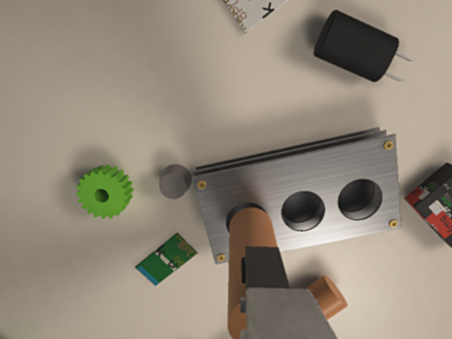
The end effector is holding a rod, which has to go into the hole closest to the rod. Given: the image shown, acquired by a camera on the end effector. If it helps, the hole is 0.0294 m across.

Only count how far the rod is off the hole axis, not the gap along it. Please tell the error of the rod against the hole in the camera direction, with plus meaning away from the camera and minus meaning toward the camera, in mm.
+1.2 mm
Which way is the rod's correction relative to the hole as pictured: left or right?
Left
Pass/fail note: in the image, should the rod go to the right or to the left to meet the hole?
To the left
